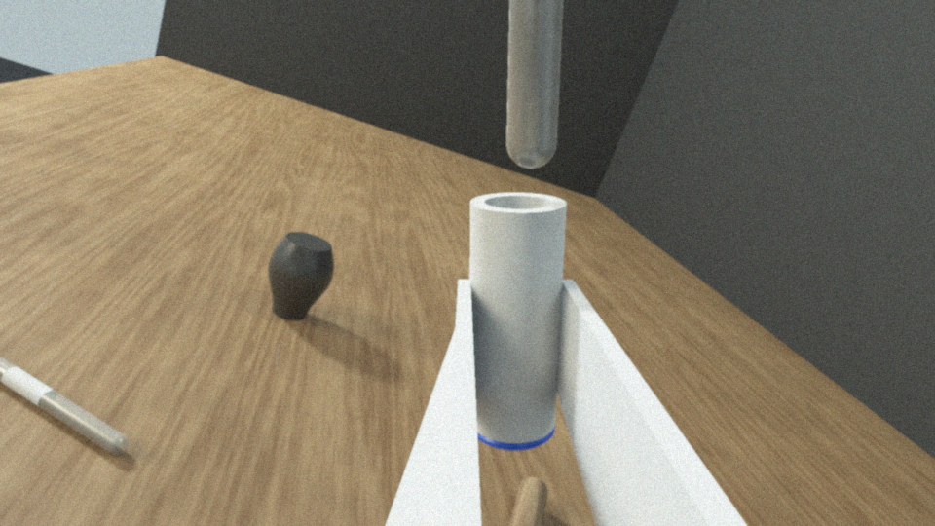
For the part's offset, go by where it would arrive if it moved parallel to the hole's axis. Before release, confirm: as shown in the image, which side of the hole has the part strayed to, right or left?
Right
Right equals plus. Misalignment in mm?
1.9 mm
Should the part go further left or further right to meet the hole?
left
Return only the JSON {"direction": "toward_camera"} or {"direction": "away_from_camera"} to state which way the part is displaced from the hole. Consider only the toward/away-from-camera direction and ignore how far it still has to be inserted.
{"direction": "away_from_camera"}
